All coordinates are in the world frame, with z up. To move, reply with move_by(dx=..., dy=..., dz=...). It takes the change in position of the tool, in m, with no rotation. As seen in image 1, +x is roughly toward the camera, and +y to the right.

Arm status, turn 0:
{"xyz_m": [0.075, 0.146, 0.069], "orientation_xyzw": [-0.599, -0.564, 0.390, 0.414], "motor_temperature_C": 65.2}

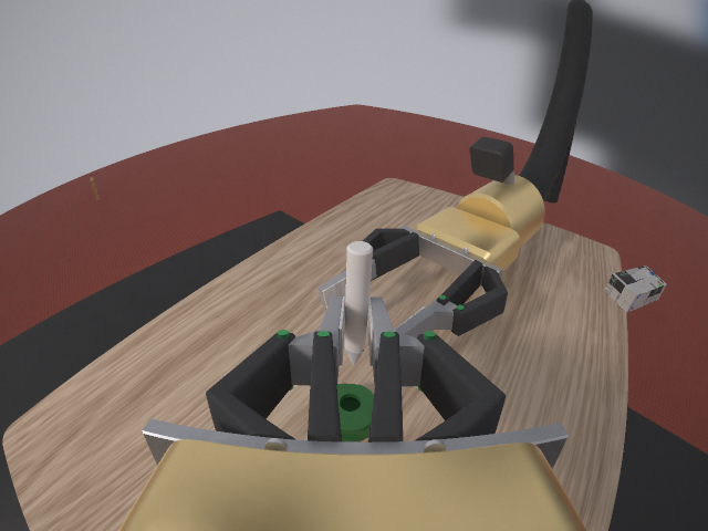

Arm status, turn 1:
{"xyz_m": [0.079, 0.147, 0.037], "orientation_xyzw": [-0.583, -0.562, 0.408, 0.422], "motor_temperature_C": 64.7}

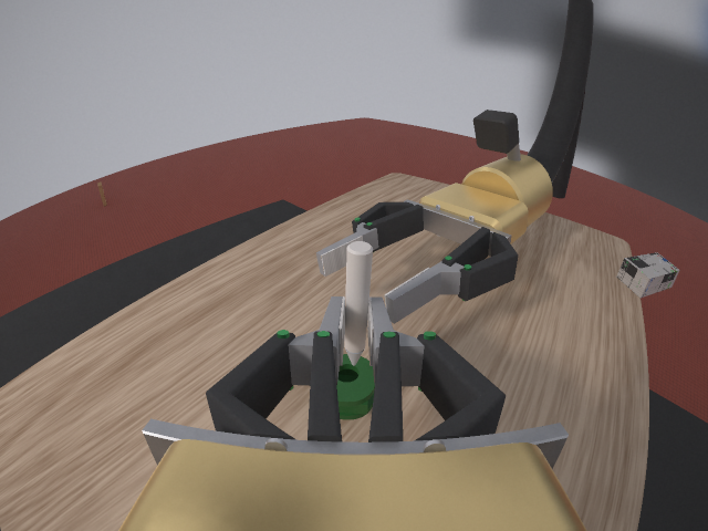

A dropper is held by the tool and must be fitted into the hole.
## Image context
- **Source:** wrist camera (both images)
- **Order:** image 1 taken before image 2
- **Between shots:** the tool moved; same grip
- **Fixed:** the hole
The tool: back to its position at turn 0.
move_by(dx=-0.004, dy=-0.001, dz=0.032)
